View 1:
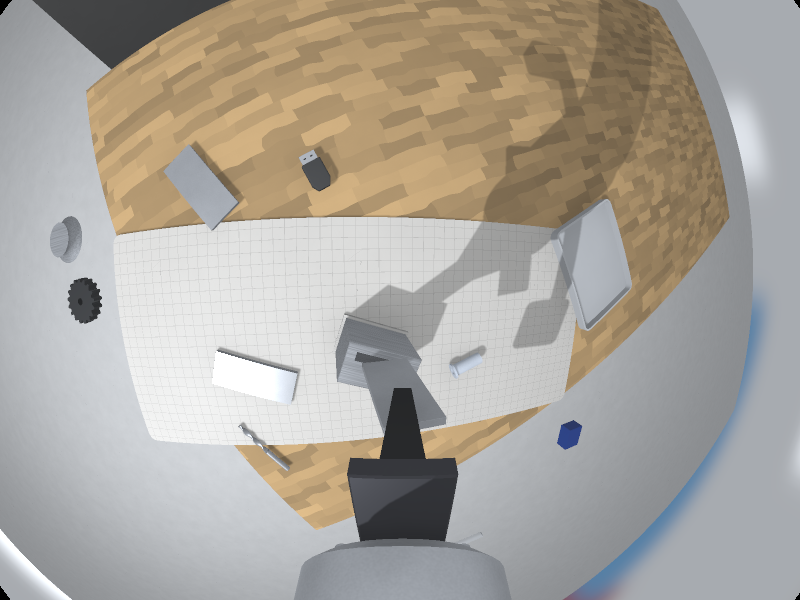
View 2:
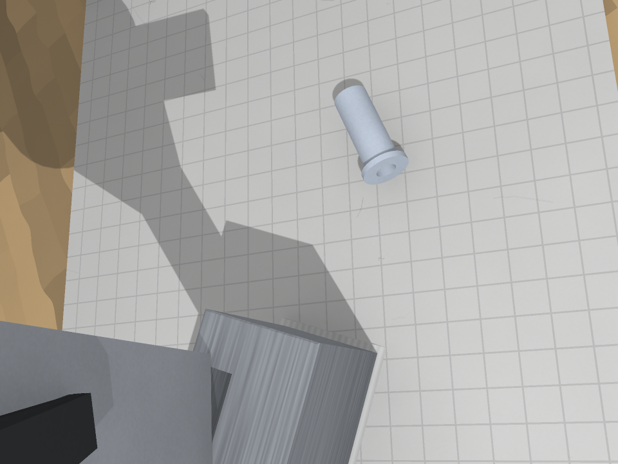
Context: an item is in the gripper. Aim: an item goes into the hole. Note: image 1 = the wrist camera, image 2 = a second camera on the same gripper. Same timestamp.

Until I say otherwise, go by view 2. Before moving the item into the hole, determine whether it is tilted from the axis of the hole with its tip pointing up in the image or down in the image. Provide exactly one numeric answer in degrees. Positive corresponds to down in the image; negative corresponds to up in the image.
2
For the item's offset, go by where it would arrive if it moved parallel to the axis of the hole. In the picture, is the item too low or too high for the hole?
It's too high in the picture.
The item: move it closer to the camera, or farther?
Farther
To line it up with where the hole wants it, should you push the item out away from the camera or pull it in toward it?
Push out
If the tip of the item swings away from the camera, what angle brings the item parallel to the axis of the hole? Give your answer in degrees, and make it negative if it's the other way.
1
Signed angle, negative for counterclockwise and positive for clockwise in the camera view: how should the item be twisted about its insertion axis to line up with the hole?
21°
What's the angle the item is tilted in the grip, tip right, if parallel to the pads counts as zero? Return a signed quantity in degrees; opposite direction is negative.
3
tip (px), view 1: (384, 363)
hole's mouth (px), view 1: (378, 362)
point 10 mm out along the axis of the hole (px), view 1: (380, 368)
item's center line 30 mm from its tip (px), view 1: (394, 383)
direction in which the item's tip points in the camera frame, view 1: [-0.25, -0.23, 0.94]
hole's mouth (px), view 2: (200, 438)
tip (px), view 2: (203, 421)
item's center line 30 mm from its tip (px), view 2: (129, 422)
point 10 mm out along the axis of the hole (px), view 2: (179, 441)
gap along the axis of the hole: 0.8 mm
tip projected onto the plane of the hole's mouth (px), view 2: (204, 421)
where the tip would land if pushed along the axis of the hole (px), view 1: (384, 363)
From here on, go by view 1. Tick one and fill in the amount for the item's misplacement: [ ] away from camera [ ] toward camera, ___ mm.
Away from camera, 2.5 mm
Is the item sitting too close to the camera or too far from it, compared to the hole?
Too far
